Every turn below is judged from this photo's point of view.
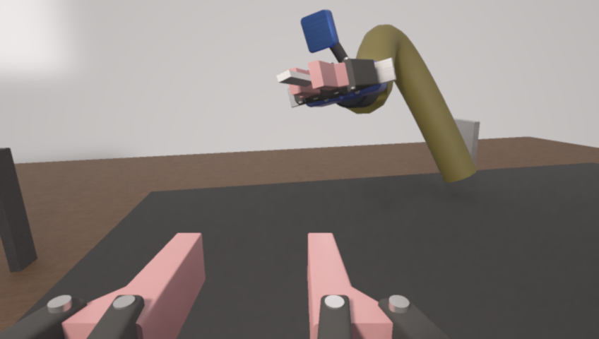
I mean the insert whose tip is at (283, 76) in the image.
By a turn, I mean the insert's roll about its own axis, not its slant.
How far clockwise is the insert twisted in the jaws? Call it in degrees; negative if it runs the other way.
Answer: -8
